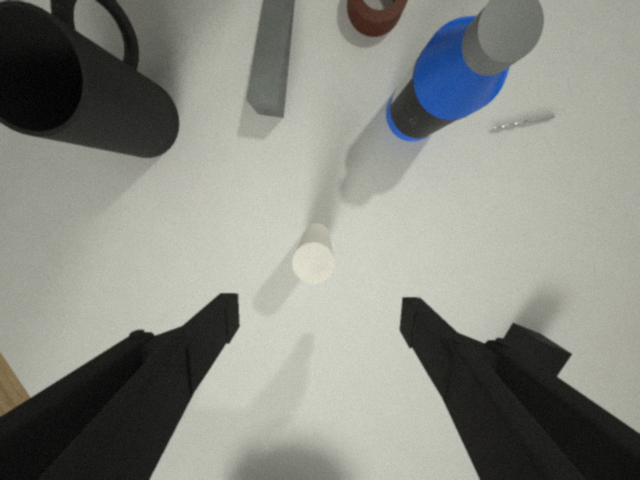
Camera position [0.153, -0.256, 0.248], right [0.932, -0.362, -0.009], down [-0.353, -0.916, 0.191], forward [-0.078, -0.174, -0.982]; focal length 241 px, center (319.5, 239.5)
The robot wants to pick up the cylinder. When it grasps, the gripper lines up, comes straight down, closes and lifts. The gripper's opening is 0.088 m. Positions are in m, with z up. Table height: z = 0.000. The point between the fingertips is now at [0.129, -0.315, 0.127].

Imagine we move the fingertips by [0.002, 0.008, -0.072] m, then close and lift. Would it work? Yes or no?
Yes
